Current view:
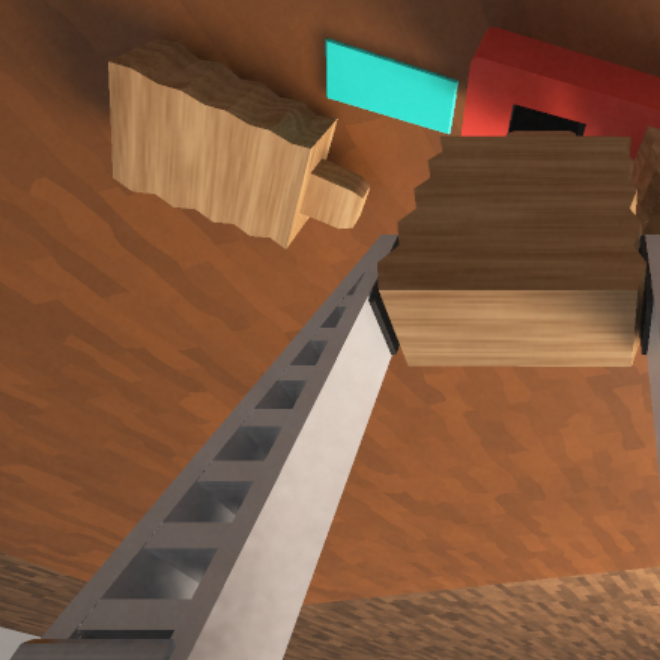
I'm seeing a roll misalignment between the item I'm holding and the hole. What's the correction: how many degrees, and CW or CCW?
16° CW
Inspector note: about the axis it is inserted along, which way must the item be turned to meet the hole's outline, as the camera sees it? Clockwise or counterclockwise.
clockwise
